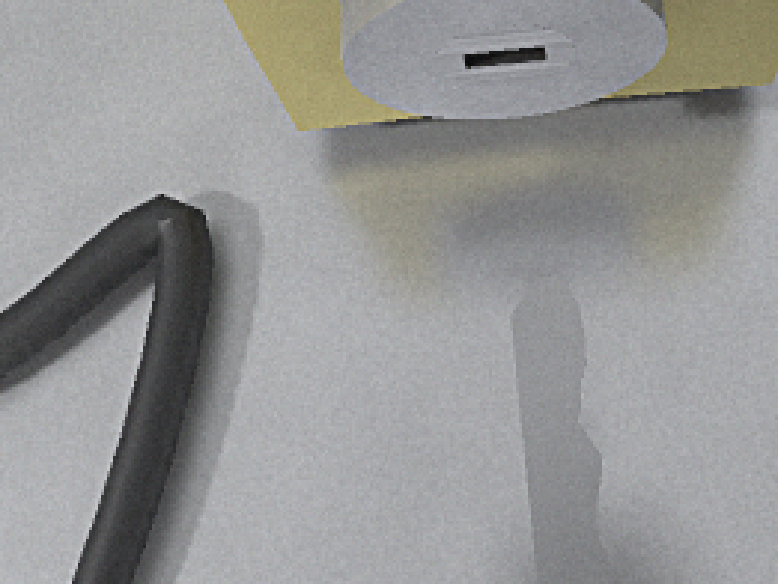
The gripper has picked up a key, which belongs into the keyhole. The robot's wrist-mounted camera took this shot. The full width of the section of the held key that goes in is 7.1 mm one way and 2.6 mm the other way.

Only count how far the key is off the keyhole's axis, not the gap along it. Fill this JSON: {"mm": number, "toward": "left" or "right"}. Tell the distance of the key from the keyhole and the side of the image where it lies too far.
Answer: {"mm": 2, "toward": "right"}
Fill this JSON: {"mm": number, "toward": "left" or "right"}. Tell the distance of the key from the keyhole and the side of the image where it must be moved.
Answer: {"mm": 2, "toward": "left"}
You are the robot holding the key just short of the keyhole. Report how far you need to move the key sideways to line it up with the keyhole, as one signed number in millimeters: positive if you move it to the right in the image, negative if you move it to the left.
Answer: -2 mm
